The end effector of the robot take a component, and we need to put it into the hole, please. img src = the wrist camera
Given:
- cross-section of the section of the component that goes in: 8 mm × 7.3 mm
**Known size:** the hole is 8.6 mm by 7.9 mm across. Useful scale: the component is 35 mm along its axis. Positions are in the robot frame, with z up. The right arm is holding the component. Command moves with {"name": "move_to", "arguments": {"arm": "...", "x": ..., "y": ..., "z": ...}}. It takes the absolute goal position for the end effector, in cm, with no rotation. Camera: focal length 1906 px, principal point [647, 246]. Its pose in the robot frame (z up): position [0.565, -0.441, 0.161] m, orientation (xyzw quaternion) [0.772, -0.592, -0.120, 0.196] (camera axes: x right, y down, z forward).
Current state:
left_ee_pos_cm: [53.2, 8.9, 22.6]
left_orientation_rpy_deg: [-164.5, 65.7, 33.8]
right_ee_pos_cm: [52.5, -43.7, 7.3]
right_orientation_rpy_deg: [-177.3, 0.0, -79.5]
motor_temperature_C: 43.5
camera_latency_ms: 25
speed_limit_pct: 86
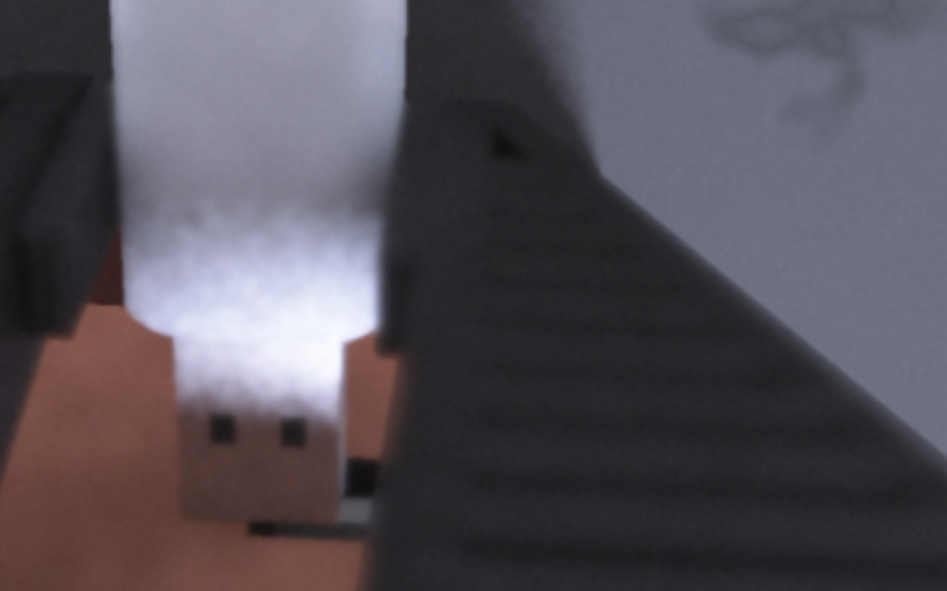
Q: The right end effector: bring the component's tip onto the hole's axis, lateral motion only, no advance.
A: {"name": "move_to", "arguments": {"arm": "right", "x": 52.6, "y": -44.1, "z": 7.3}}
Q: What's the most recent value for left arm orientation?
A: [-164.5, 65.7, 33.8]
